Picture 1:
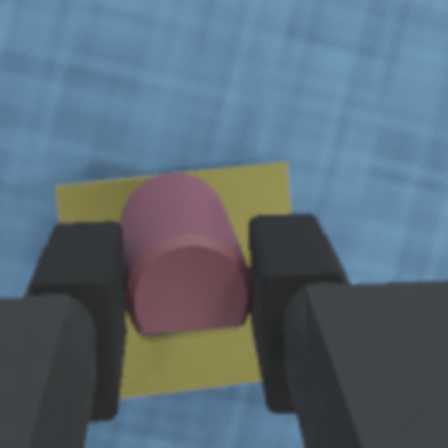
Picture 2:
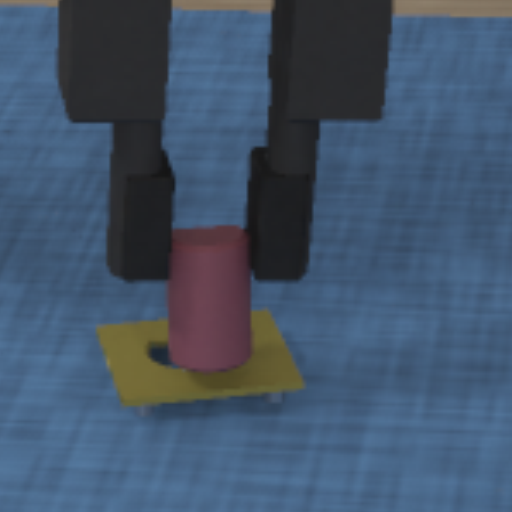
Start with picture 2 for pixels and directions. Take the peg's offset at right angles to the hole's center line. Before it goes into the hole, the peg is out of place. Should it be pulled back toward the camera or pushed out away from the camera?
Pushed out

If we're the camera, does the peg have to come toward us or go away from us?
away from us

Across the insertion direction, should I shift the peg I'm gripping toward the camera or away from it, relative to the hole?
I should shift it away from the camera.

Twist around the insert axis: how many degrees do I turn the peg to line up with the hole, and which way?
3°, counterclockwise

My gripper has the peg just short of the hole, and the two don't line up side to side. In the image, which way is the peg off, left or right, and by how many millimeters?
Right, 4 mm

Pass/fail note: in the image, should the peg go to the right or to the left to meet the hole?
To the left

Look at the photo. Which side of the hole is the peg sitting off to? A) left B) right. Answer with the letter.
B

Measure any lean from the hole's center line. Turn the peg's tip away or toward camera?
away

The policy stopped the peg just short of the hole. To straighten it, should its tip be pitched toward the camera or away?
Its tip should be pitched away from the camera.

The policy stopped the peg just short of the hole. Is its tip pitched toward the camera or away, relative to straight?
Its tip is pitched toward the camera.
